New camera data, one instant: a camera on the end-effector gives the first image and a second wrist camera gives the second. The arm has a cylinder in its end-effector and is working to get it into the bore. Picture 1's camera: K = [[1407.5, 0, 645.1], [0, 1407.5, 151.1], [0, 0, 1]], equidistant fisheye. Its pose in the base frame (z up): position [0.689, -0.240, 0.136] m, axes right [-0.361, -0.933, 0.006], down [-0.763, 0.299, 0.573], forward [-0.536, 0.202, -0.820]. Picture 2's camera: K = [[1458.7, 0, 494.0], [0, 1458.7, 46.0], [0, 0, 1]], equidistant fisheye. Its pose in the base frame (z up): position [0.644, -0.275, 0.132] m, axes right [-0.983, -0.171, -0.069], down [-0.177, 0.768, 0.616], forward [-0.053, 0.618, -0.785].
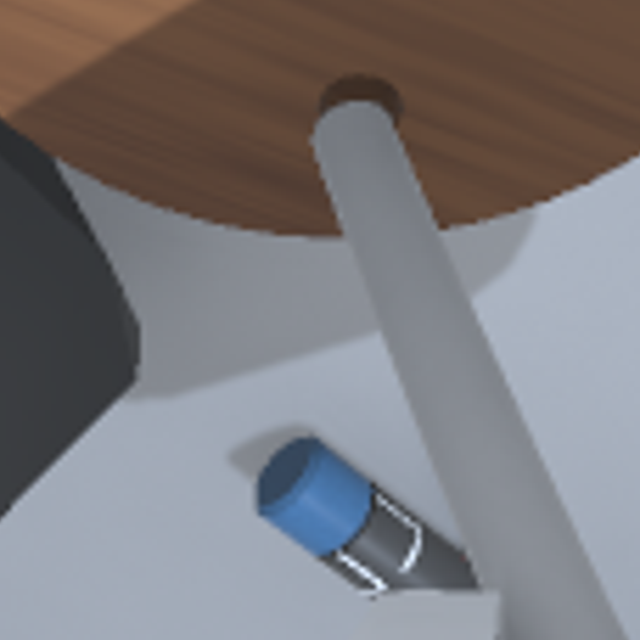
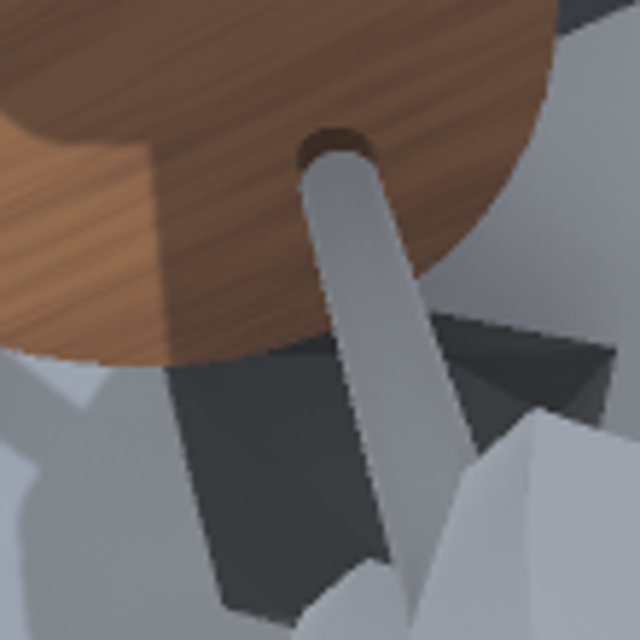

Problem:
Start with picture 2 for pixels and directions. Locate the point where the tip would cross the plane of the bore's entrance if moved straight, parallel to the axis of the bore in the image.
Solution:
[339, 168]
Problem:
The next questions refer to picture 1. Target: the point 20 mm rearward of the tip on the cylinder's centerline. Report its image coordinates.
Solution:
[438, 348]
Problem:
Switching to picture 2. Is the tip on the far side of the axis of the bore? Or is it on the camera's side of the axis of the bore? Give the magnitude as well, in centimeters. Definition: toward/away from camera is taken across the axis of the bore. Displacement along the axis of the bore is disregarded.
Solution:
0.1 cm to the far side
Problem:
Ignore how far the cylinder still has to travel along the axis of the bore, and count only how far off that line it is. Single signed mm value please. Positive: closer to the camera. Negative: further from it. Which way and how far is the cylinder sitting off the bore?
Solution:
-1
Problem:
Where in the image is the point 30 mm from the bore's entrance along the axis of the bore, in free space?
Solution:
[343, 489]
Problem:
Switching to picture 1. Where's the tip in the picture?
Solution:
[352, 135]
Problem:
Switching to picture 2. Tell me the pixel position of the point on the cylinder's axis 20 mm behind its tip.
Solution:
[385, 339]
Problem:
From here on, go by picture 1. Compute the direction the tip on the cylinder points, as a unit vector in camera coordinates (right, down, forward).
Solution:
[-0.39, -0.61, 0.69]
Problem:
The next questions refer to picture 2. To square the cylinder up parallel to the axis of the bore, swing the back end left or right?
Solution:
Left
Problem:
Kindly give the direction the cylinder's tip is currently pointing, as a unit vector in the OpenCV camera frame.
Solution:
[-0.22, -0.36, 0.91]
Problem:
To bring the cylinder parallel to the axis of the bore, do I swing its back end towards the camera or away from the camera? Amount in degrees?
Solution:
12.0 degrees away
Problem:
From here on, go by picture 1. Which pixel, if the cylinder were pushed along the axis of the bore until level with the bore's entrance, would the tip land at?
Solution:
[352, 116]
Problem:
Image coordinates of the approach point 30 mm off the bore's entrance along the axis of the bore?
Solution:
[368, 467]
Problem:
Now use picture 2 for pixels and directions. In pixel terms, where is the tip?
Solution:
[339, 186]
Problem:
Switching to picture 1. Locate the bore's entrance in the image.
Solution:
[360, 108]
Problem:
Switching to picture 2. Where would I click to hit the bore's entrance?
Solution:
[336, 159]
